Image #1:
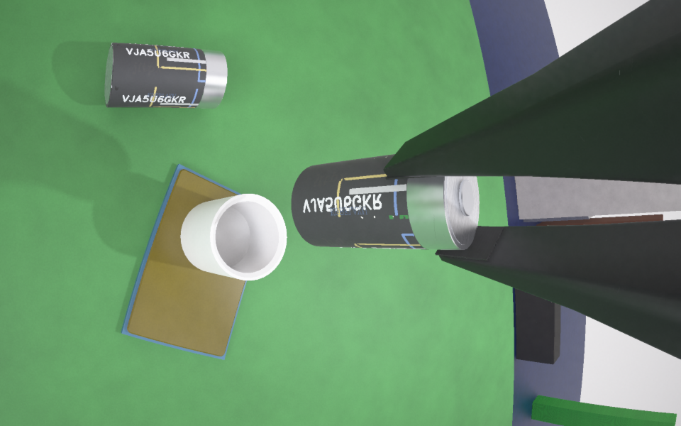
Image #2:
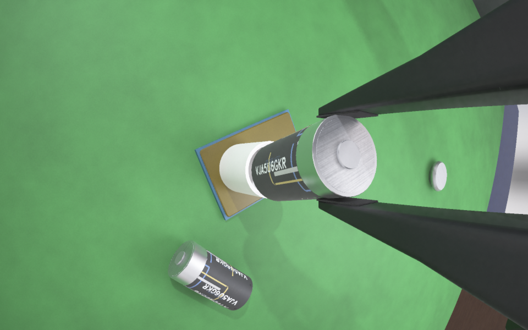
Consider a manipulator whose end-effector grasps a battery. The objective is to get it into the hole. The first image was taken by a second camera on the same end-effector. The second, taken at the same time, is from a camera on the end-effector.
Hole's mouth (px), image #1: [250, 237]
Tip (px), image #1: [319, 205]
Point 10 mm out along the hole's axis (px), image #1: [260, 237]
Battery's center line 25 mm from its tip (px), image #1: [371, 202]
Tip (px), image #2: [278, 171]
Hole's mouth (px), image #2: [270, 169]
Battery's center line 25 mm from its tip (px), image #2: [301, 166]
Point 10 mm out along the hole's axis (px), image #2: [278, 170]
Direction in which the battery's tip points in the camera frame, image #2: [-0.41, 0.13, 0.90]
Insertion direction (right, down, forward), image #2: [-0.52, -0.01, 0.85]
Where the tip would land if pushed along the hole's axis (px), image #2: [248, 169]
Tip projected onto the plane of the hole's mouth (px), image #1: [273, 210]

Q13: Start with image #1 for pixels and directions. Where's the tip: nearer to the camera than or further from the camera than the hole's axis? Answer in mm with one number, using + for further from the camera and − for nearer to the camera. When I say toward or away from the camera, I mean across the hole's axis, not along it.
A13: +13.5

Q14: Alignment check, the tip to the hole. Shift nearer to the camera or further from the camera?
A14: Nearer

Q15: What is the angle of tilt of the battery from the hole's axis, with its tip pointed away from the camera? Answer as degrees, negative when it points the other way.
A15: -11.1

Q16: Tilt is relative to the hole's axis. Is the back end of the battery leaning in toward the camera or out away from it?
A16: away

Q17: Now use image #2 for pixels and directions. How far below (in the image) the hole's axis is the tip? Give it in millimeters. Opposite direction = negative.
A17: +1.0

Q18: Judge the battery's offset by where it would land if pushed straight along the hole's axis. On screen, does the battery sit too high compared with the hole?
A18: No
